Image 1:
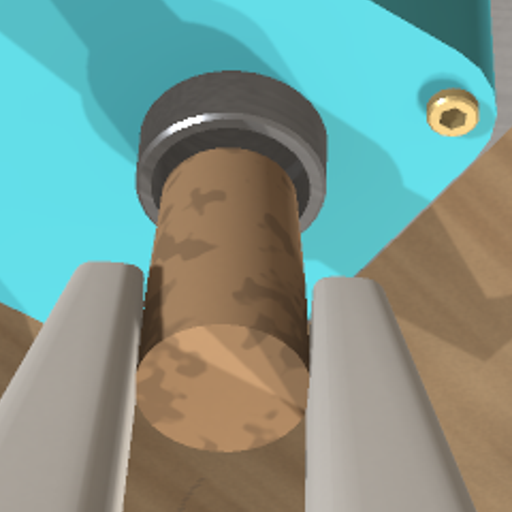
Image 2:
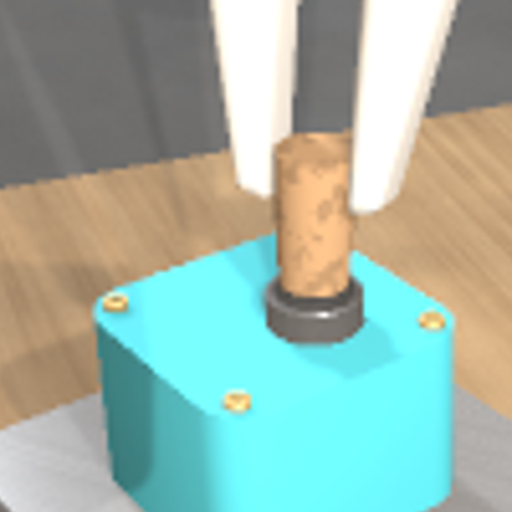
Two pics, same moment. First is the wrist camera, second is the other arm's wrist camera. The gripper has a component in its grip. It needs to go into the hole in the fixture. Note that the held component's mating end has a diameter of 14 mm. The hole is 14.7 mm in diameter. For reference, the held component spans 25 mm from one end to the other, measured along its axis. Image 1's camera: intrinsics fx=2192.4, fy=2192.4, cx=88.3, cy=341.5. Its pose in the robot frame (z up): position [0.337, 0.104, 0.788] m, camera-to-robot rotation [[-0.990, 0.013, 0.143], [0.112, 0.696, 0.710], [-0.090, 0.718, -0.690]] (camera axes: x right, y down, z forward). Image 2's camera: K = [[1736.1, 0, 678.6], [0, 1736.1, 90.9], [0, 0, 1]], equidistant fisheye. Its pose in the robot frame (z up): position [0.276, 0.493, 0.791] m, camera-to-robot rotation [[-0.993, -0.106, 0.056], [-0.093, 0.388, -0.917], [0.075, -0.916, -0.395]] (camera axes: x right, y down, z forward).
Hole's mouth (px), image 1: (230, 188)
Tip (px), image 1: (228, 201)
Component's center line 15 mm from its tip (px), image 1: (225, 310)
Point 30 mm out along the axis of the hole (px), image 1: (213, 431)
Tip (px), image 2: (313, 280)
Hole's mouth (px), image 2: (314, 289)
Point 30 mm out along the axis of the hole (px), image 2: (311, 133)
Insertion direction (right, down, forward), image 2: [-0.08, 0.92, 0.40]
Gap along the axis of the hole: 1.7 mm
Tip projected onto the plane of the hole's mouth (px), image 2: (314, 289)
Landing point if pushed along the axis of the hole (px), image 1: (229, 188)
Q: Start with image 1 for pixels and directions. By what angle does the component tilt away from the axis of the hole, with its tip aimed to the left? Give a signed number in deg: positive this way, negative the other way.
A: +1.3
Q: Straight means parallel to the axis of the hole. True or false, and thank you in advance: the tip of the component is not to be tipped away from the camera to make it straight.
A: True
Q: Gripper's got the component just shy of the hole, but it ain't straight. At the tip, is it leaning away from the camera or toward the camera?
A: Away
